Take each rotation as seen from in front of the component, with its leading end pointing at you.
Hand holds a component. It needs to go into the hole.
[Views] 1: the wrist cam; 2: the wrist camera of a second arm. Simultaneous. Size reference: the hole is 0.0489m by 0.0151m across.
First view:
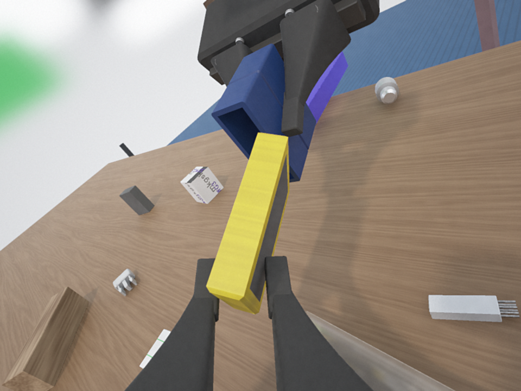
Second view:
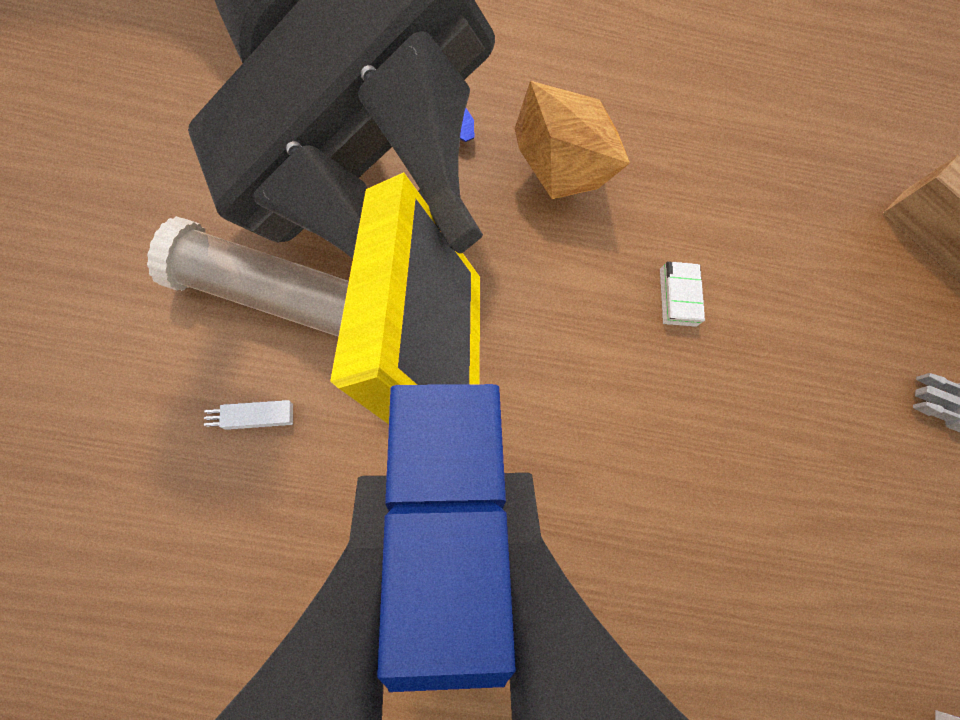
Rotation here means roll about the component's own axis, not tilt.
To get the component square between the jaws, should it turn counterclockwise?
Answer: yes
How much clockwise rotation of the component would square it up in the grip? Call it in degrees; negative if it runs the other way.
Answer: -9.0
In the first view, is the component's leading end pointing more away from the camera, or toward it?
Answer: away
